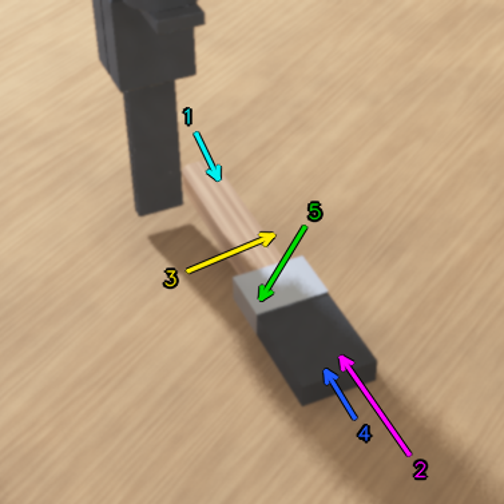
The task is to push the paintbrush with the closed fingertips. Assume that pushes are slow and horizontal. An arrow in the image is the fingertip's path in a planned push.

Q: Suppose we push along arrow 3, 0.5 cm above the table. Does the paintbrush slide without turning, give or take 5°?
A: No.
